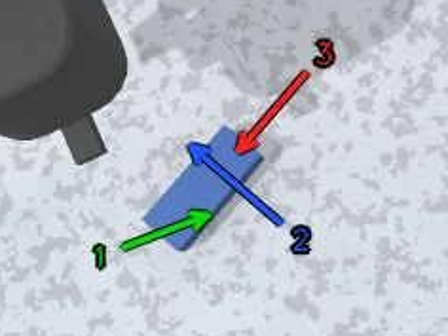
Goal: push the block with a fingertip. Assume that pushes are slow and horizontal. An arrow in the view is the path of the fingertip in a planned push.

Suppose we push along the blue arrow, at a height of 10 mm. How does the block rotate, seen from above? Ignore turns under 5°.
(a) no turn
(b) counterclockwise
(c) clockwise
b
